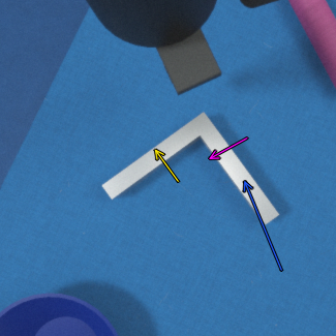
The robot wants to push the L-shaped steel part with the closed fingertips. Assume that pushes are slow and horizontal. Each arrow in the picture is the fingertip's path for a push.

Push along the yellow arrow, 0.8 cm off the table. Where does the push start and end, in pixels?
From [178, 181] to [155, 150]

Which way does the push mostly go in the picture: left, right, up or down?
up

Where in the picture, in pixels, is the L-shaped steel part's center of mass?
[196, 165]

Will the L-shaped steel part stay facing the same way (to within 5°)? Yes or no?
No
